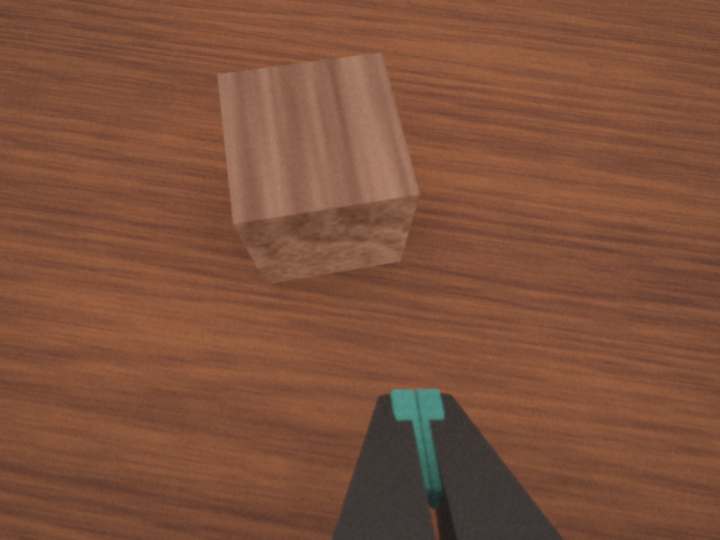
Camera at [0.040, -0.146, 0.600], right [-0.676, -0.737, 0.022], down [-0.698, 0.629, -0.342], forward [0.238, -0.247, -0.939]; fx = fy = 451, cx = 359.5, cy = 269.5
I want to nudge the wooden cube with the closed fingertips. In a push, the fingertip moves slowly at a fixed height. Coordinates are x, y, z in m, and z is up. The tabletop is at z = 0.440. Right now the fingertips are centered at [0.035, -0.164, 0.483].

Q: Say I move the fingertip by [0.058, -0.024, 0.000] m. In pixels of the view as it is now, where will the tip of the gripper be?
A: [333, 189]

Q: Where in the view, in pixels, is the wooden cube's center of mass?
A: [319, 178]

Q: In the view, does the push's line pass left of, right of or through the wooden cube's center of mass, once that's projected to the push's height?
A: Through it

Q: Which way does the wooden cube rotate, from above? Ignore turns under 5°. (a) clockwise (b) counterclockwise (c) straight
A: c
